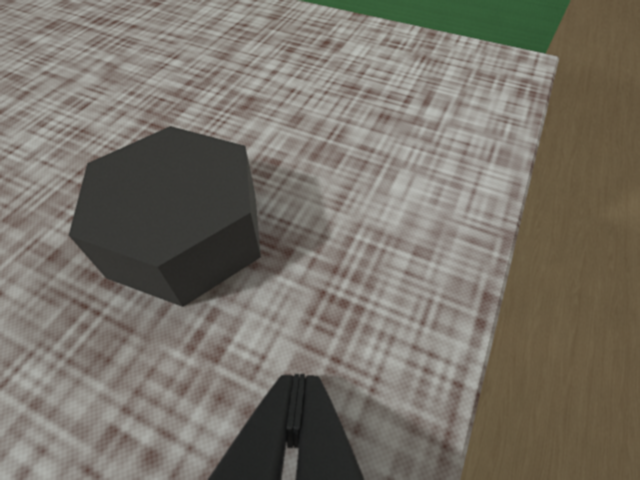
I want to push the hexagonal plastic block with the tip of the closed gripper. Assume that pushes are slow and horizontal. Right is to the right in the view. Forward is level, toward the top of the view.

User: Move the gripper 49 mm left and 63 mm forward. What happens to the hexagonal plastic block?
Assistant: It slides along with almost no turn.

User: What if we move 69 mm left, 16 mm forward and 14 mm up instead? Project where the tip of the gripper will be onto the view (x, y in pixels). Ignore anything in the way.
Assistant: (123, 330)

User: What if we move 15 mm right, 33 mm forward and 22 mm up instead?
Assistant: (337, 281)

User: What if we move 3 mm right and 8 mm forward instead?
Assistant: (308, 362)
